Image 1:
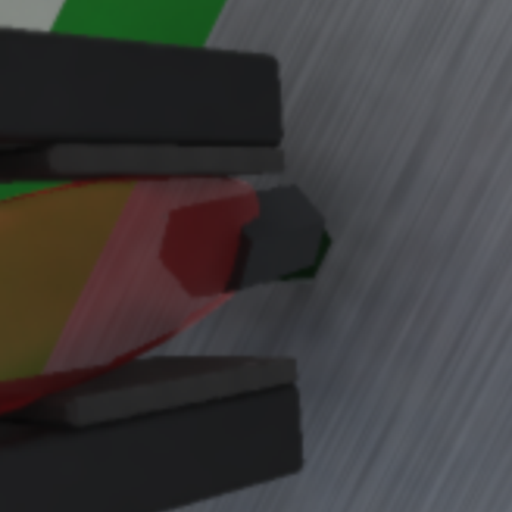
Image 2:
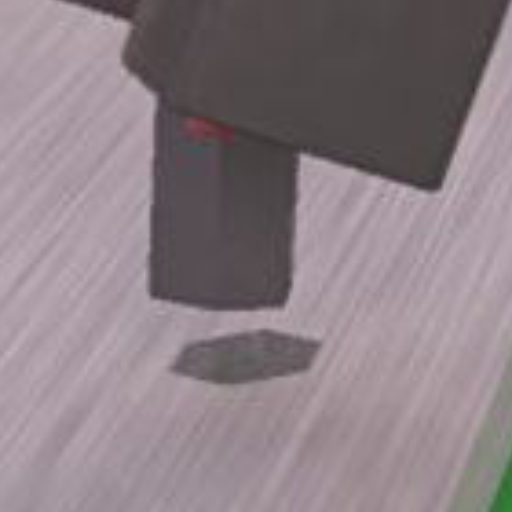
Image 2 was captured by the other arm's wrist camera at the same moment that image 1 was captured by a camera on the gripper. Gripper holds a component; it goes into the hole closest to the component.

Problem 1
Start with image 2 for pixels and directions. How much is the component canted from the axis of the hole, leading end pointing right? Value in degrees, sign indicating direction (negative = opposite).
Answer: -9
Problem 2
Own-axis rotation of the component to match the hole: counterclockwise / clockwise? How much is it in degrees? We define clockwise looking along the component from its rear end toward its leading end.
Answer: clockwise, 8 degrees
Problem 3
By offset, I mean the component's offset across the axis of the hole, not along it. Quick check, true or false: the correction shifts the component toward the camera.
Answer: False
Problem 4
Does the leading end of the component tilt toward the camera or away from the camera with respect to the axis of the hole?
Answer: toward
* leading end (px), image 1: [285, 227]
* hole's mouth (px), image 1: [284, 242]
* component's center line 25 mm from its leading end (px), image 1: [59, 292]
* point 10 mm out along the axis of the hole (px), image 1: [237, 251]
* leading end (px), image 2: [220, 296]
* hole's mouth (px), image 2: [246, 357]
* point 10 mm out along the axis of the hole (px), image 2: [222, 139]
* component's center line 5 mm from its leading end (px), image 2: [225, 182]
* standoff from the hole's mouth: 3.5 mm
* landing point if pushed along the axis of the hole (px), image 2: [228, 371]
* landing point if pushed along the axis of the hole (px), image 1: [299, 225]
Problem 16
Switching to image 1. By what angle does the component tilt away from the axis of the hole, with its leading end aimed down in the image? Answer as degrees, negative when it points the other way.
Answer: -4
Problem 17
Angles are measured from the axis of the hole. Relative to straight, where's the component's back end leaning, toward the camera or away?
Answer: It's leaning away from the camera.
